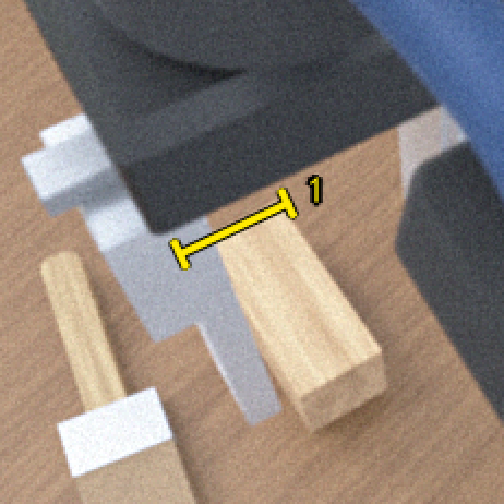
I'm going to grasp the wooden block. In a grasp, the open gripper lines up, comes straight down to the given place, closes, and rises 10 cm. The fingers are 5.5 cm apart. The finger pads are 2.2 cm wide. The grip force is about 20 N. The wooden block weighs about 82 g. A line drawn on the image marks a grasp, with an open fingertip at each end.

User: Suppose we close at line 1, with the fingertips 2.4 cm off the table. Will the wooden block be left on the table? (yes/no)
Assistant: no
